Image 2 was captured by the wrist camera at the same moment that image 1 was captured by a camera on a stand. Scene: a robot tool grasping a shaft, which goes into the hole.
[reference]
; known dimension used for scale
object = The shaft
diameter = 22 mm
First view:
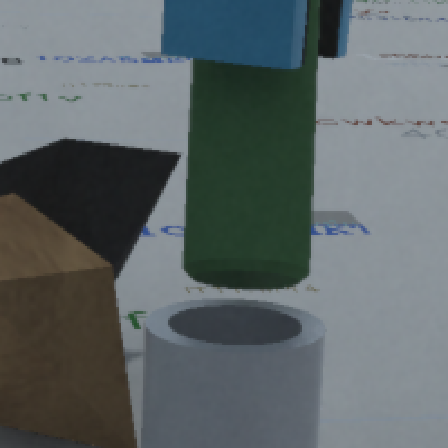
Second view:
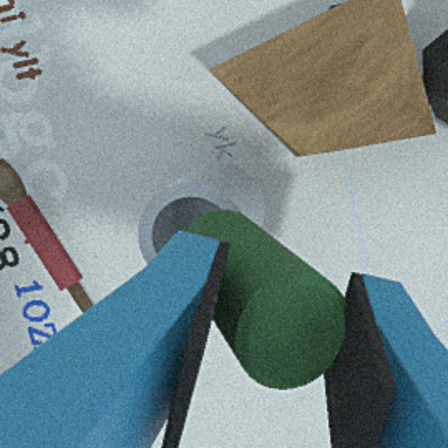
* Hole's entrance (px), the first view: [235, 324]
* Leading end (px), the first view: [246, 280]
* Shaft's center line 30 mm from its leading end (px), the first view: [253, 111]
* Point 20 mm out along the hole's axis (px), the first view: [240, 209]
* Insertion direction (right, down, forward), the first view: [-0.06, 0.96, 0.28]
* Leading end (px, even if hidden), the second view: [219, 249]
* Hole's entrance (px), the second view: [192, 237]
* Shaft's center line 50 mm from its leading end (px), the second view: [288, 325]
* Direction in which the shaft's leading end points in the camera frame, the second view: [-0.38, -0.15, 0.91]
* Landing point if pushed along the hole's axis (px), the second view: [223, 243]
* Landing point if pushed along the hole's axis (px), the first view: [244, 310]
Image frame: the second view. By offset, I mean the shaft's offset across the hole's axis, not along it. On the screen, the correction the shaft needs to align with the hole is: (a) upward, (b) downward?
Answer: (a) upward
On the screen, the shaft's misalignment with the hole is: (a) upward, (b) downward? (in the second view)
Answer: (b) downward
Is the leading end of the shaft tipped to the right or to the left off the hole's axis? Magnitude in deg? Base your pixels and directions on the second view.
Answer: Left, 26°
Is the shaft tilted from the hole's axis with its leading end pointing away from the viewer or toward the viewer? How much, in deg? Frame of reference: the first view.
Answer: Toward, 26°
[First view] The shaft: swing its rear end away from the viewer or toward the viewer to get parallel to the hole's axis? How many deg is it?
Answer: Toward, 26°
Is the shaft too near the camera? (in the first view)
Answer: No
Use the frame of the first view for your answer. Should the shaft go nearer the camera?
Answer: Yes
